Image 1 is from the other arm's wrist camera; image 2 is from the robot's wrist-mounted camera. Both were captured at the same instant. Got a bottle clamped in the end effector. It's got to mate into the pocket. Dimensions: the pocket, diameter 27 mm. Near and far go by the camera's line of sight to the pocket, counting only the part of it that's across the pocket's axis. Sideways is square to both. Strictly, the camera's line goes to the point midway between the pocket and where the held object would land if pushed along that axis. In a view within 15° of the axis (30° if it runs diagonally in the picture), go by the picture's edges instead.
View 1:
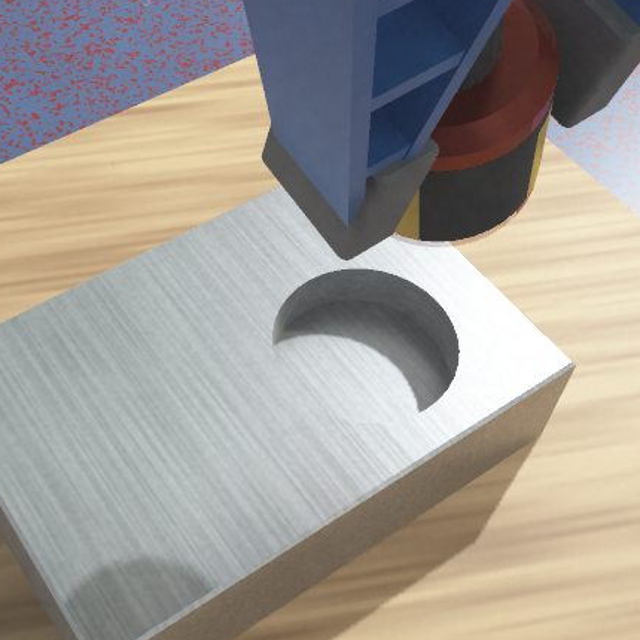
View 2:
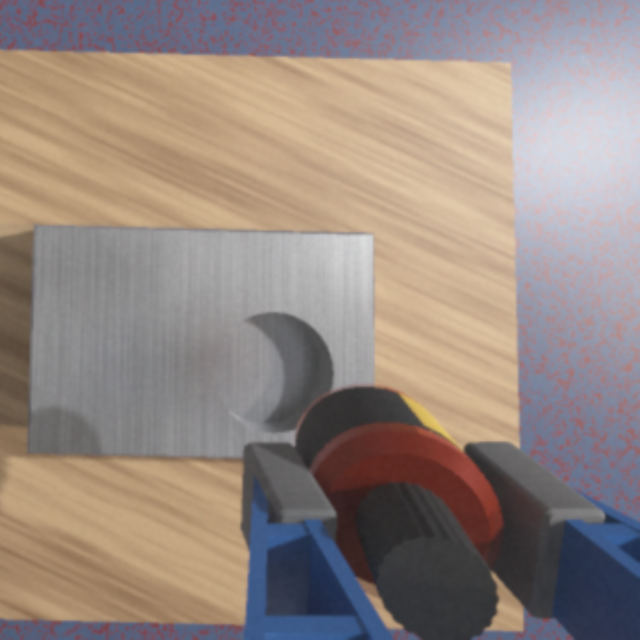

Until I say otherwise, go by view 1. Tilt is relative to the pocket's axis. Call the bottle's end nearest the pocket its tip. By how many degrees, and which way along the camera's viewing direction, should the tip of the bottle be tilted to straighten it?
16° toward the camera

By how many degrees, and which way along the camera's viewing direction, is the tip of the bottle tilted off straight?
16° away from the camera

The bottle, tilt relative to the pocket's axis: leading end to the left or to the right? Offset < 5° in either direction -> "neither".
right

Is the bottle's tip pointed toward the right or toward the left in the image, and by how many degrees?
Toward the right, 6°

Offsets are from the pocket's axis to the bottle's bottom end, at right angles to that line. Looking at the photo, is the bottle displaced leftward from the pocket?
No

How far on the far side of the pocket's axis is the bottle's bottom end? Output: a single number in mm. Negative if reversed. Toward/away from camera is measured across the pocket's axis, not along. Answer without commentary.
-2
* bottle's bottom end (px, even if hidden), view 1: (437, 168)
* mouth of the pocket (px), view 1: (365, 341)
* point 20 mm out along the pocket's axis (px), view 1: (384, 254)
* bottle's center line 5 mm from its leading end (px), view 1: (438, 146)
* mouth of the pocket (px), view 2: (274, 372)
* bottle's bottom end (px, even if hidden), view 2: (366, 447)
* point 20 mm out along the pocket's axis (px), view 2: (310, 392)
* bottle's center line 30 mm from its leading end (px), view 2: (421, 559)
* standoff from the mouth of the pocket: 39 mm
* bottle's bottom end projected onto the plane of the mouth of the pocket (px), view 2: (279, 391)
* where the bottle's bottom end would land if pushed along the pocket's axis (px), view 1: (389, 358)

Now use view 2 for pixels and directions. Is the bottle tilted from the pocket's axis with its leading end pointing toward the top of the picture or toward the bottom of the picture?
up

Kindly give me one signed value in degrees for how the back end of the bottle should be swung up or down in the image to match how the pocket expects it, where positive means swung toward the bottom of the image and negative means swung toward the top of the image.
-13°
